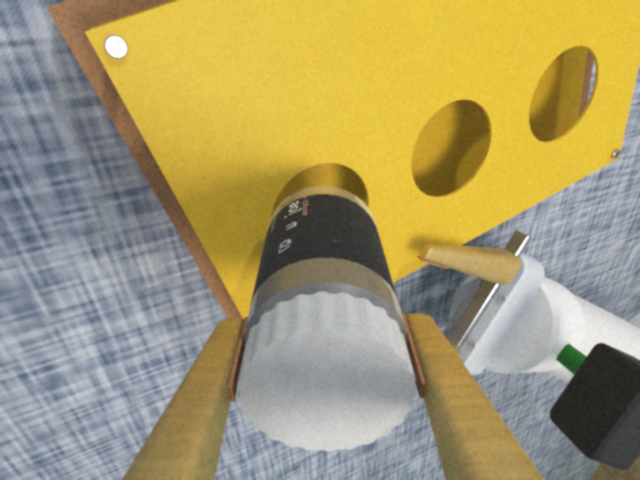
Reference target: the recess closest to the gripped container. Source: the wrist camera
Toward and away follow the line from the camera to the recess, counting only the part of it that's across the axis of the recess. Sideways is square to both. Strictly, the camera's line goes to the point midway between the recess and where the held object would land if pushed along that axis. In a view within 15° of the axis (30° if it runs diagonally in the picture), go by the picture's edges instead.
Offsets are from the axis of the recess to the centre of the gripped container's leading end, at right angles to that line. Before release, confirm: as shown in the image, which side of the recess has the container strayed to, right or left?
Left

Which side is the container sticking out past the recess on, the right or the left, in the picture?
left

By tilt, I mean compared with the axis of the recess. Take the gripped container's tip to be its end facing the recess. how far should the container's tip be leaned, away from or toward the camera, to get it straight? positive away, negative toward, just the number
-16°

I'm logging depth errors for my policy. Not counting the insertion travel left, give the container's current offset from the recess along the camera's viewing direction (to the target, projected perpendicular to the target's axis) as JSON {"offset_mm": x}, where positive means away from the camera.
{"offset_mm": -6}

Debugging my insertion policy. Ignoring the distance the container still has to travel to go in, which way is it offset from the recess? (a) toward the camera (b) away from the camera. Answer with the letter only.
a

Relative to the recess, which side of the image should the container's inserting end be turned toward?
Left
